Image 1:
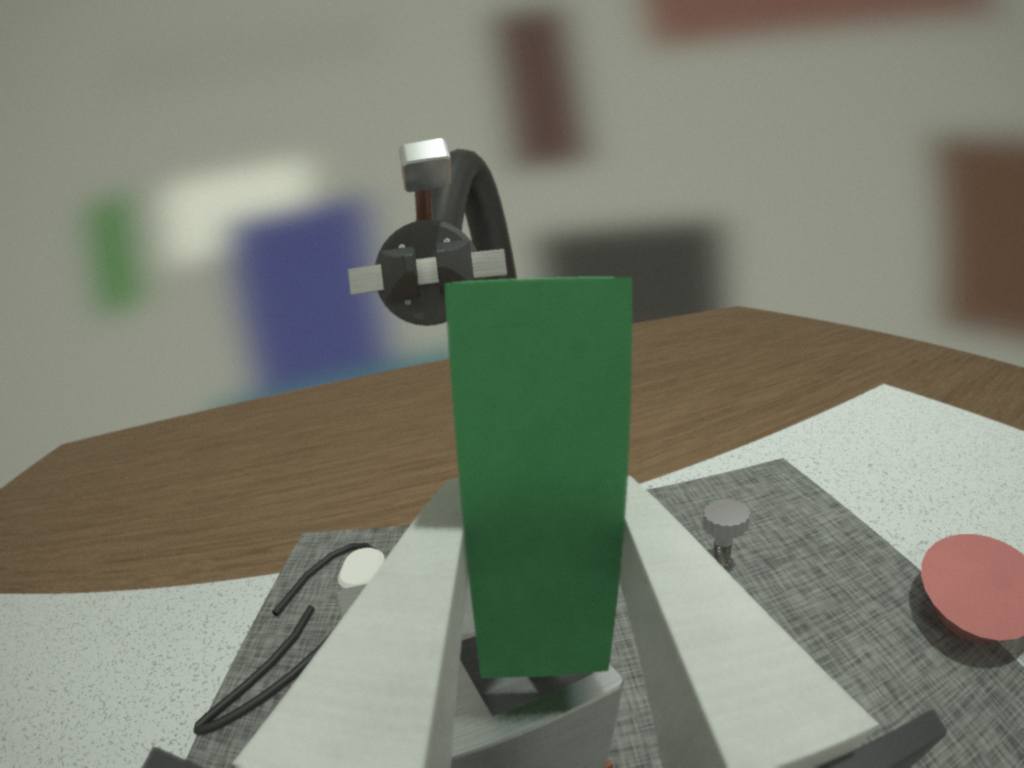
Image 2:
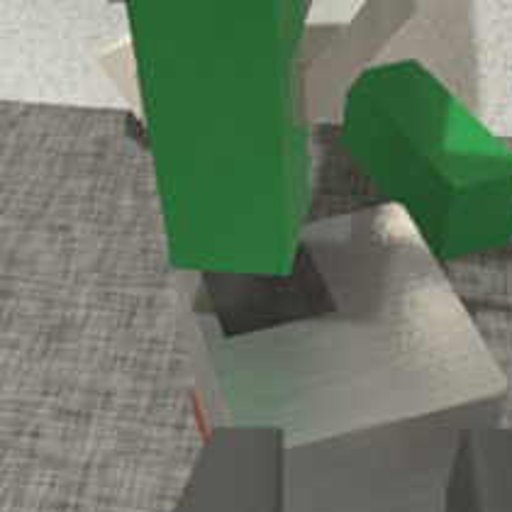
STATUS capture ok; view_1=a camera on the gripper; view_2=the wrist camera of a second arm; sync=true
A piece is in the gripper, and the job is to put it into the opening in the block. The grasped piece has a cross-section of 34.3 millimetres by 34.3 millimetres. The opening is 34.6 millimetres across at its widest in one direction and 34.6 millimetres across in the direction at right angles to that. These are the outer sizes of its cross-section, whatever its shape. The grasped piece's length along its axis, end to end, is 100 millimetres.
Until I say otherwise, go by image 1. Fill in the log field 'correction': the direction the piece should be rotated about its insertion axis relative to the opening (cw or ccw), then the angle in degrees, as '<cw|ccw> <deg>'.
ccw 26
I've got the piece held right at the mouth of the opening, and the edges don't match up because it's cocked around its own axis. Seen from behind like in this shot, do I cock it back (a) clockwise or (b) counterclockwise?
b
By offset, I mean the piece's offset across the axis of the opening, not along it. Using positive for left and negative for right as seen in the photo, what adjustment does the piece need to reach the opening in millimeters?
+7.2 mm
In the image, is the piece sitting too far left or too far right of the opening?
Right
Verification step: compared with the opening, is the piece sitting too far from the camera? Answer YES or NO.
NO
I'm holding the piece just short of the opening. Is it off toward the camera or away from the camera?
It's off toward the camera.
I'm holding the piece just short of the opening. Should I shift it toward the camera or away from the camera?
I should shift it away from the camera.
